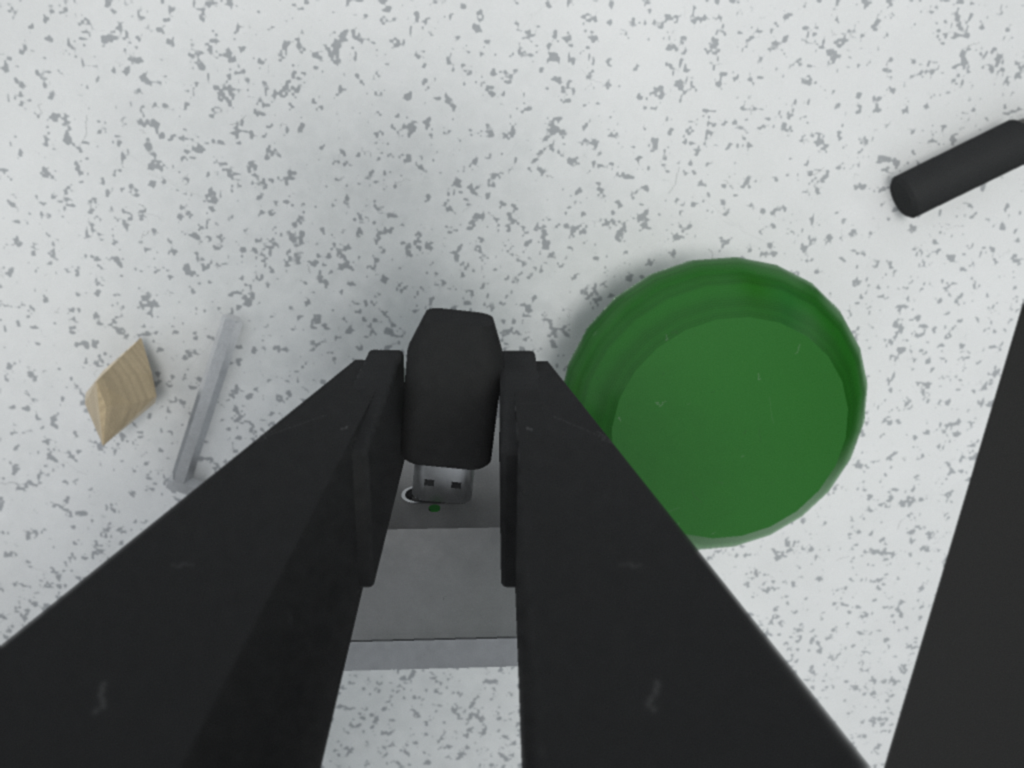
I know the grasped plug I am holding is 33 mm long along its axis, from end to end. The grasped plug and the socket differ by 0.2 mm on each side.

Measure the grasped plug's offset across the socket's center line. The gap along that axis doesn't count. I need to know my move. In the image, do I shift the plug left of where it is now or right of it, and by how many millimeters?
Left of it, 1 mm
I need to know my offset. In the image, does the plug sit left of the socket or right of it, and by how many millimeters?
Right of it, 1 mm
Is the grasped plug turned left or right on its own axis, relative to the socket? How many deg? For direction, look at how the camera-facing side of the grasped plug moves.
left, 2°
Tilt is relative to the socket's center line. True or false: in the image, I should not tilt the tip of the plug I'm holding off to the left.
True
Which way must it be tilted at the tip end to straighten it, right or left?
right
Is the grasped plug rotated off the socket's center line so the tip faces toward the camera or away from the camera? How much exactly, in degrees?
away, 4°
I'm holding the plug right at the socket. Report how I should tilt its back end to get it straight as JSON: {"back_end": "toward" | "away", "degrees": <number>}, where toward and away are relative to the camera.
{"back_end": "away", "degrees": 4}
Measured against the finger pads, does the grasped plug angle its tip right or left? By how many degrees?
left, 6°
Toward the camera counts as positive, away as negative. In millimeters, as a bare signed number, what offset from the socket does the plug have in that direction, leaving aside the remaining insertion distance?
2
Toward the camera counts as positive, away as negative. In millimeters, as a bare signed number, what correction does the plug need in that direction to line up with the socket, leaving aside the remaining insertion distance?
-2
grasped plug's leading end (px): (441, 495)
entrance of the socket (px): (435, 494)
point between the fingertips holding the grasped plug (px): (452, 403)
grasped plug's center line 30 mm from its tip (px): (457, 334)
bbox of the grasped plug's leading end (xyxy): [412, 485, 471, 504]
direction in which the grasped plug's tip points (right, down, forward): [-0.12, 0.91, 0.39]
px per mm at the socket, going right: 5.7
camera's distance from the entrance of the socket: 14.8 cm
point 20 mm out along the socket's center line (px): (433, 387)
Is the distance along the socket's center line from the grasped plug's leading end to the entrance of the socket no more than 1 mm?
yes
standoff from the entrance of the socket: 1 mm
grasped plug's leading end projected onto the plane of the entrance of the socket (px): (441, 498)
